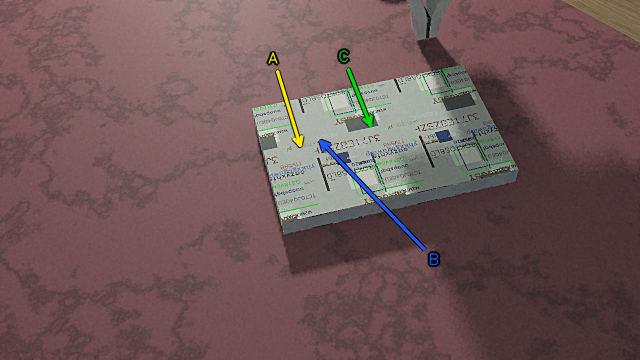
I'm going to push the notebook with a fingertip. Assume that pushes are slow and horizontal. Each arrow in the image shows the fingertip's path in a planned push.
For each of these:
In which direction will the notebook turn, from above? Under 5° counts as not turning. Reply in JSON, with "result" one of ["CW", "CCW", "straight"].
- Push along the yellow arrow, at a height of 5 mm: {"result": "CCW"}
